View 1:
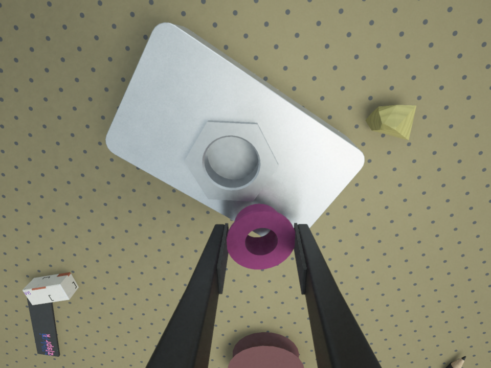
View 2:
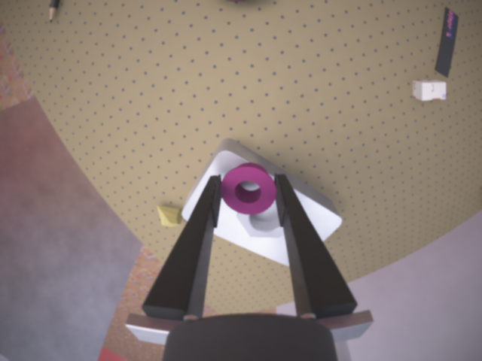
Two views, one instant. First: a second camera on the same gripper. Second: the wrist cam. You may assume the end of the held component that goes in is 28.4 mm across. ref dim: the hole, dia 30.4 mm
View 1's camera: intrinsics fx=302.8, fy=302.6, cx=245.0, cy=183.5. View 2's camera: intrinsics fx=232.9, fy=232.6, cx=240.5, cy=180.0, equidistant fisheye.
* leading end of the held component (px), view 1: (257,224)
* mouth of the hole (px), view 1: (231,163)
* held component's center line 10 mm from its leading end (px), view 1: (259,234)
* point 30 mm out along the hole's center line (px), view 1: (225,186)
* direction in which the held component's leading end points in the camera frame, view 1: [-0.08, -0.42, 0.91]
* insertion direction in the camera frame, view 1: [0.04, -0.41, 0.91]
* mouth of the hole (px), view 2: (267,218)
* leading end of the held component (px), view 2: (250,179)
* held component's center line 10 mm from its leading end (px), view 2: (249,186)
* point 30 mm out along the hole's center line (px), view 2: (270,243)
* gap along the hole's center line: 1.9 mm
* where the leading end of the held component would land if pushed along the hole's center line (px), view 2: (250,178)
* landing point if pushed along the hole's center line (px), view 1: (257,222)
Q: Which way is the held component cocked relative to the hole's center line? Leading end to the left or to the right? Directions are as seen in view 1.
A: left
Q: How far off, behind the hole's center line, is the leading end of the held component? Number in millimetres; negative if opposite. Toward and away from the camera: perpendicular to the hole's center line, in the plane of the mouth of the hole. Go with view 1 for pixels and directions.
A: +36.3
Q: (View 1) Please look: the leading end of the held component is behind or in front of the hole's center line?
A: behind
